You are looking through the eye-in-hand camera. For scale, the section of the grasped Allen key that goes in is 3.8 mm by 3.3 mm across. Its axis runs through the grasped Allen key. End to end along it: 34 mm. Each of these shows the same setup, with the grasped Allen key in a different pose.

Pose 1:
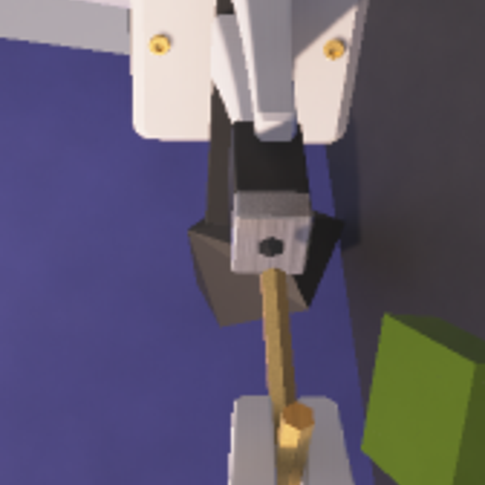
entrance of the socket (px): [271, 247]
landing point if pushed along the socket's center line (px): [271, 247]
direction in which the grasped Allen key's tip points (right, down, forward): [0.02, -0.73, 0.69]
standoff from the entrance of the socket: 5.7 mm

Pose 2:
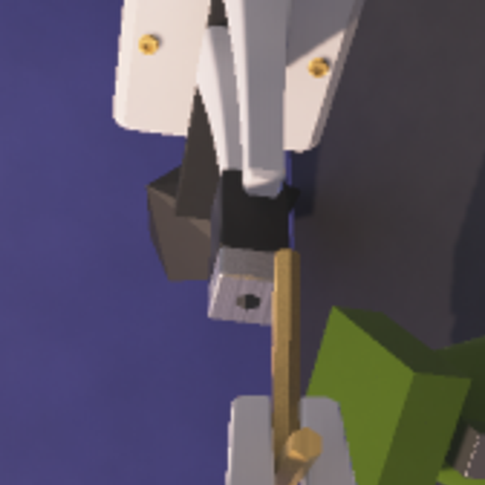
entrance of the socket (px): [248, 301]
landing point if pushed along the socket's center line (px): [286, 234]
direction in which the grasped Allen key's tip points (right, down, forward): [0.08, -0.85, 0.52]
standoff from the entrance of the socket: 3.9 mm

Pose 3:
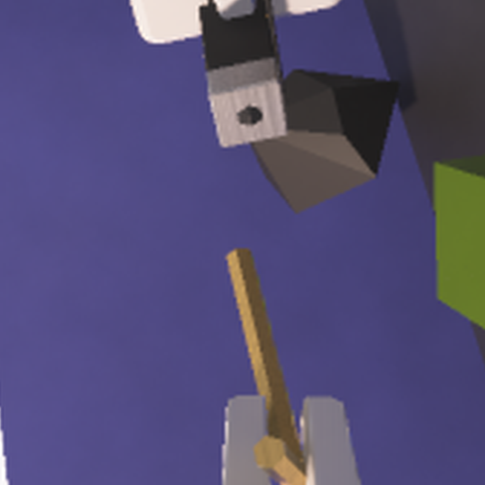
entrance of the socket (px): [250, 116]
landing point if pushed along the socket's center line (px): [221, 118]
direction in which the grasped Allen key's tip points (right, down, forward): [-0.17, -0.85, 0.49]
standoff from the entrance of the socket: 27.9 mm

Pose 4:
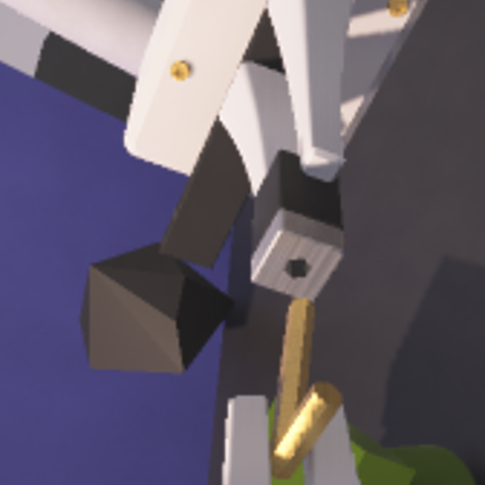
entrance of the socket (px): [297, 268]
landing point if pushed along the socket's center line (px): [300, 262]
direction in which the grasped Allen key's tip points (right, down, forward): [0.18, -0.53, 0.83]
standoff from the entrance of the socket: 10.3 mm

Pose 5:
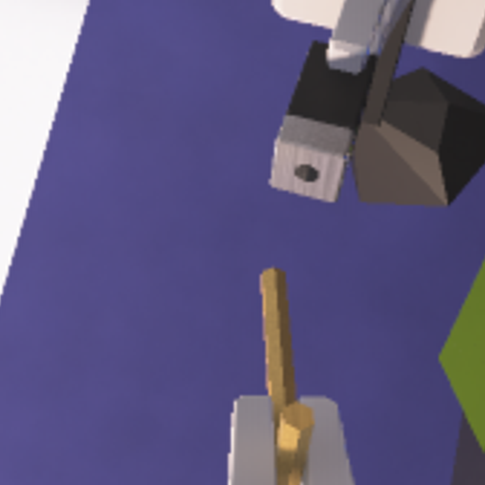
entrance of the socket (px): [306, 173]
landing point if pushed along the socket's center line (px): [308, 167]
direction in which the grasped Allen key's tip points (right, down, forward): [0.02, -0.73, 0.69]
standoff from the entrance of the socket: 21.1 mm

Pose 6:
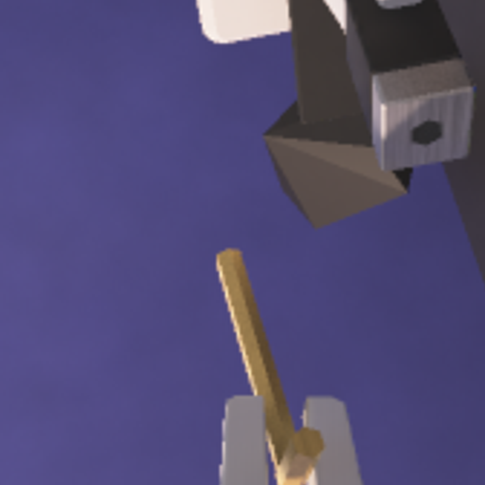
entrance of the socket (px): [427, 132]
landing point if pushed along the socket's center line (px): [226, 247]
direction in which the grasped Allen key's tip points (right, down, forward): [-0.22, -0.84, 0.49]
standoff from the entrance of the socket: 1.4 mm

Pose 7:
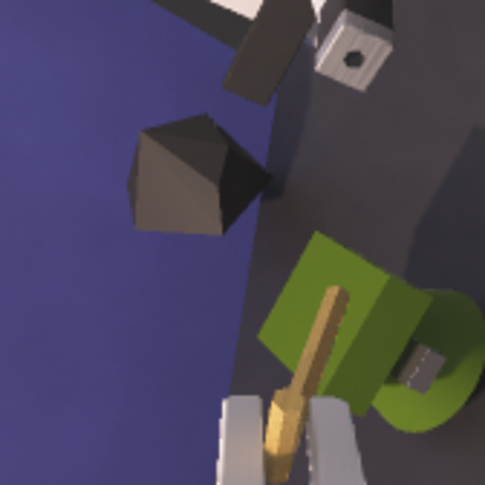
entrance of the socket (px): [354, 59]
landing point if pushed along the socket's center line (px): [344, 54]
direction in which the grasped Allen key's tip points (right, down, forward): [0.36, -0.61, 0.71]
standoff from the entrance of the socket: 64.3 mm

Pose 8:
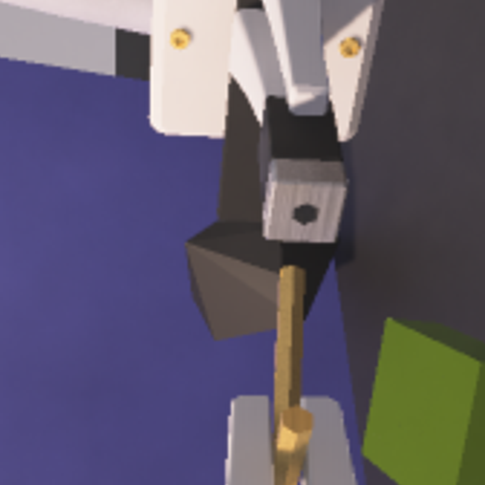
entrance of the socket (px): [305, 214]
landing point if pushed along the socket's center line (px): [286, 218]
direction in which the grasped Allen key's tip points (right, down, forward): [0.11, -0.74, 0.66]
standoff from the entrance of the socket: 12.0 mm
